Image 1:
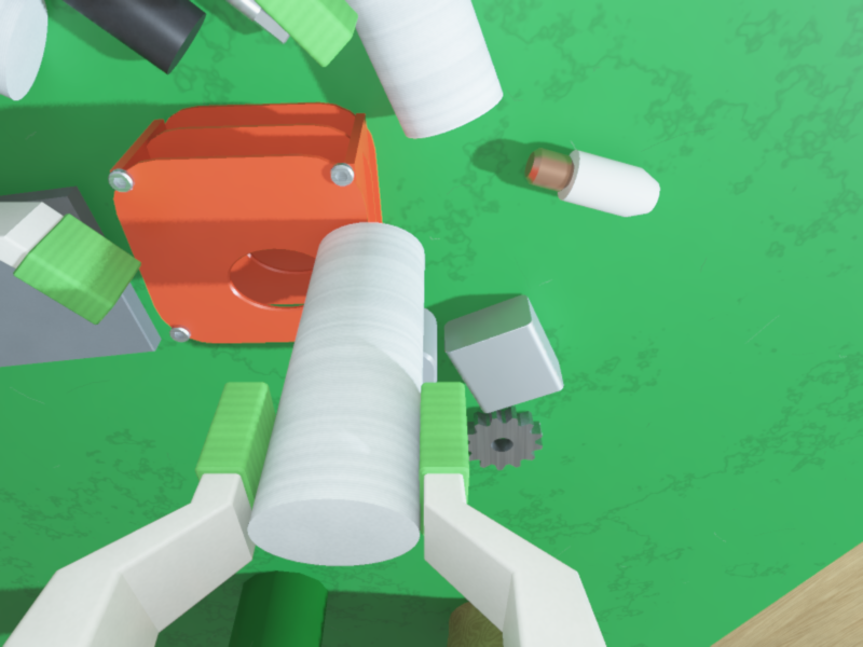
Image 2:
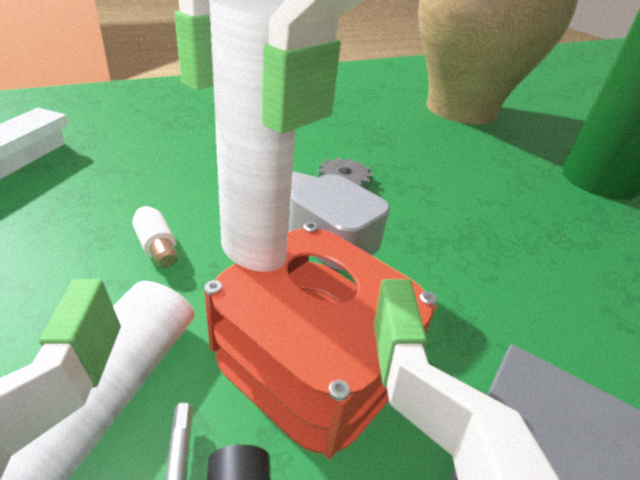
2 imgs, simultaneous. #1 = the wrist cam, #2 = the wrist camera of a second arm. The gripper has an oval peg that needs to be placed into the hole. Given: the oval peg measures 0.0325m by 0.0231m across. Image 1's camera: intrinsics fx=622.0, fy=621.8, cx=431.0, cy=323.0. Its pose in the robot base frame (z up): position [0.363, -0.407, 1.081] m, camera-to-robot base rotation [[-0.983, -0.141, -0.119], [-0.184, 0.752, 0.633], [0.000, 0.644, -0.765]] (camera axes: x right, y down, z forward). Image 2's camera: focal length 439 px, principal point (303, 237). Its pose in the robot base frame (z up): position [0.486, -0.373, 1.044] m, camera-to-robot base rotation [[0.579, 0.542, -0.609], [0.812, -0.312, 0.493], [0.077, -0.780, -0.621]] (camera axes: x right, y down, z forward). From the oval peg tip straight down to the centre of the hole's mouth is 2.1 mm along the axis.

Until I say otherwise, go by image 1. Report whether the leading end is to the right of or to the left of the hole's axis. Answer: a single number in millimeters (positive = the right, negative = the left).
25.3
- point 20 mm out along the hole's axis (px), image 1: (268, 321)
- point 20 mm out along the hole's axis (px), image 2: (327, 238)
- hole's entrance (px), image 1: (280, 281)
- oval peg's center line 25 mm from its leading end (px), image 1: (364, 306)
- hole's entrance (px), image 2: (322, 275)
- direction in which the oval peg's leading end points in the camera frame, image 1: [0.00, -0.64, 0.76]
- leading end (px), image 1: (371, 255)
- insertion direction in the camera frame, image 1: [0.00, -0.64, 0.76]
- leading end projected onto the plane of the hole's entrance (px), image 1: (371, 251)
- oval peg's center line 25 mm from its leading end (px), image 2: (254, 199)
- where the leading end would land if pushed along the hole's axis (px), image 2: (253, 252)
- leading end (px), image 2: (253, 248)
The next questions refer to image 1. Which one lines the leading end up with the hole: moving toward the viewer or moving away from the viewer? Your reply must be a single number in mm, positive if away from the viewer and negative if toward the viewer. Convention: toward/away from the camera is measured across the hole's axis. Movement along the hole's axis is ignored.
19.4
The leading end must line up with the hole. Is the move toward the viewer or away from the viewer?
away
